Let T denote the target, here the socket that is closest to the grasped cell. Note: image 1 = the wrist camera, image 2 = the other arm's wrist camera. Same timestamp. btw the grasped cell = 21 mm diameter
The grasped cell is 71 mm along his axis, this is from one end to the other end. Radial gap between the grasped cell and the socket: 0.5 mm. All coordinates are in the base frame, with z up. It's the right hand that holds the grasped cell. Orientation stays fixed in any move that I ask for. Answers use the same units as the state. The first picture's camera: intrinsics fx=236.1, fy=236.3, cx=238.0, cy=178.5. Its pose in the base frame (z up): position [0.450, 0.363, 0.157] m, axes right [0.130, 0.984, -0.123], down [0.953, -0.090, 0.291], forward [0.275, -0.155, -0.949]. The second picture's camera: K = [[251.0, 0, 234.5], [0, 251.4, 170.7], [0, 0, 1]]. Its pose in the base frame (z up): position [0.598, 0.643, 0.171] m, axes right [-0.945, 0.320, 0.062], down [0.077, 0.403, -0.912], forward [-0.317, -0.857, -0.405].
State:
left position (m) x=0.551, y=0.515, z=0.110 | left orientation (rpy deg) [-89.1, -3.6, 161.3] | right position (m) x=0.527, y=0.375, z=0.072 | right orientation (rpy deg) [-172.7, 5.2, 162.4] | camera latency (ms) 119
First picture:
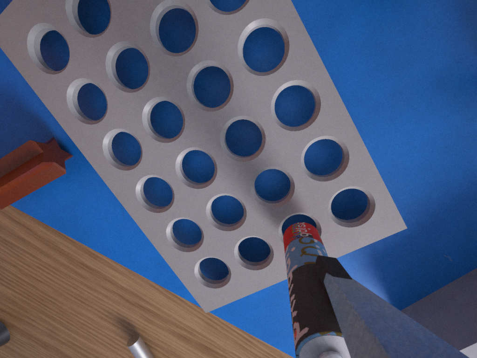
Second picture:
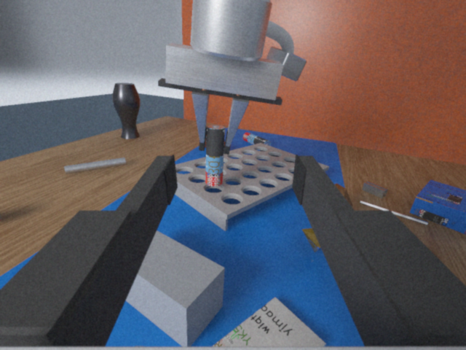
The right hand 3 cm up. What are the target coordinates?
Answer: x=0.527, y=0.375, z=0.102
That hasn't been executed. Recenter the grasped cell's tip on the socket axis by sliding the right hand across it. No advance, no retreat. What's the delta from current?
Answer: x=0.000, y=0.000, z=0.000
